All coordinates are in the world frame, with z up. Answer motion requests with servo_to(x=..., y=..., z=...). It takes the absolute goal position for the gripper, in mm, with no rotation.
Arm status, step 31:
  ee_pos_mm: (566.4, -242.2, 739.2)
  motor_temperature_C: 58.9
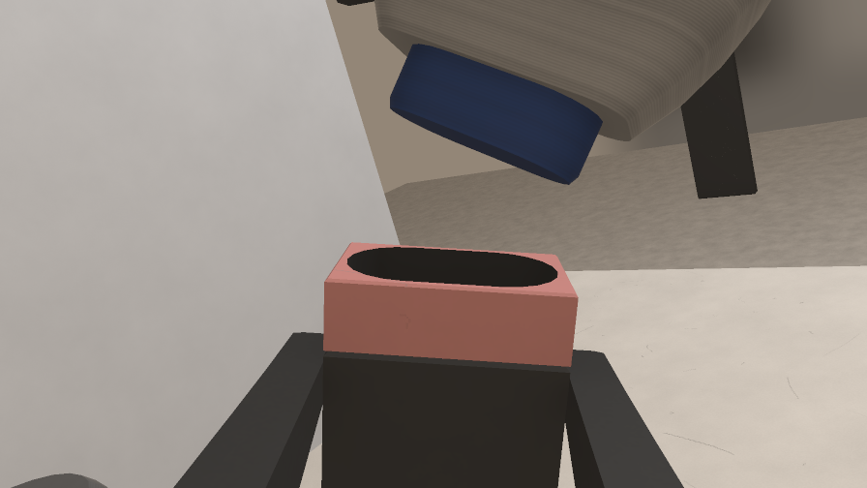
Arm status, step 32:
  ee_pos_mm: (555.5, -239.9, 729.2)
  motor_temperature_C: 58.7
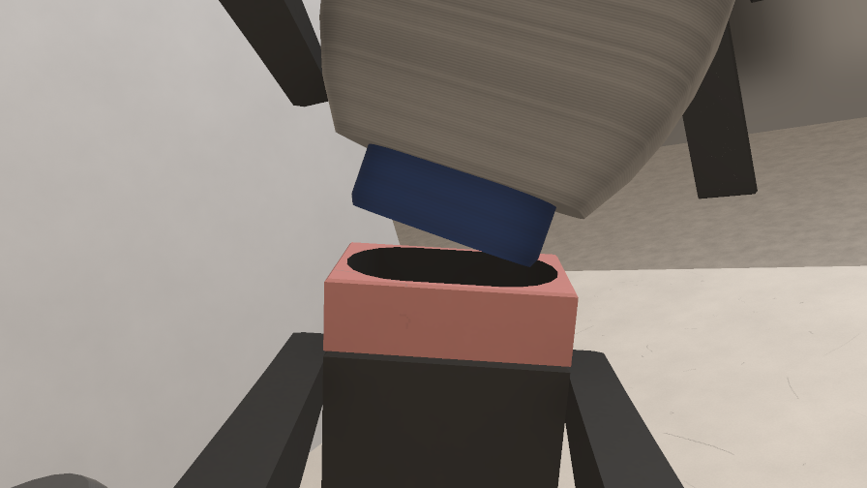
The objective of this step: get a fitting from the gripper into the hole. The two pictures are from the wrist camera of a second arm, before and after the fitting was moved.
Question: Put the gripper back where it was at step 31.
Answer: servo_to(x=566.4, y=-242.2, z=739.2)
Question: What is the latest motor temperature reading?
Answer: 58.7 C
